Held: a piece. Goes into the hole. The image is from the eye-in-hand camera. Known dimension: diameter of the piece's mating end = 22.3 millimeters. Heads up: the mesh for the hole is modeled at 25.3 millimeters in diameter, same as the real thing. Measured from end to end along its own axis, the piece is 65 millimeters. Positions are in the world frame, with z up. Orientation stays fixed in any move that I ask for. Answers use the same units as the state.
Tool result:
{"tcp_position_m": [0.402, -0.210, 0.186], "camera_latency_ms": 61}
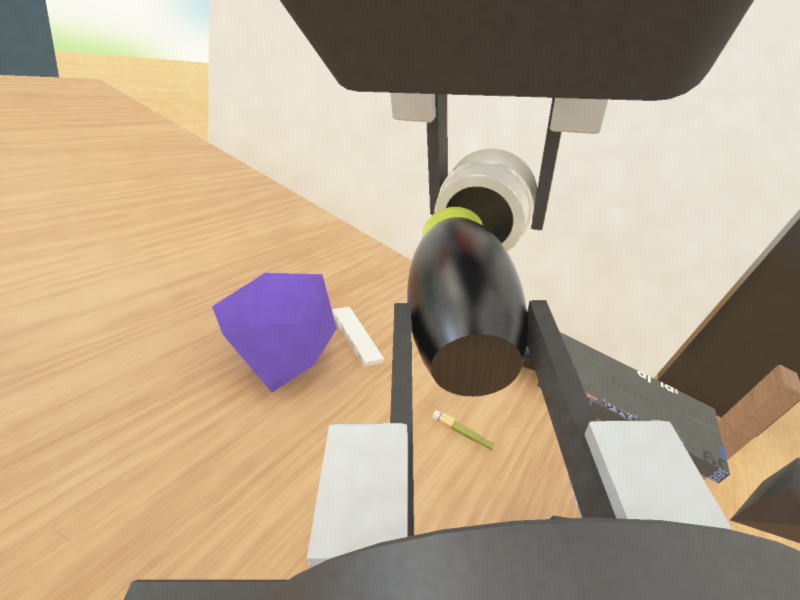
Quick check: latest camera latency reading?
61 ms
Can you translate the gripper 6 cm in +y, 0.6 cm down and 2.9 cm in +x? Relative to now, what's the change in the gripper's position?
[0.029, 0.060, -0.006]
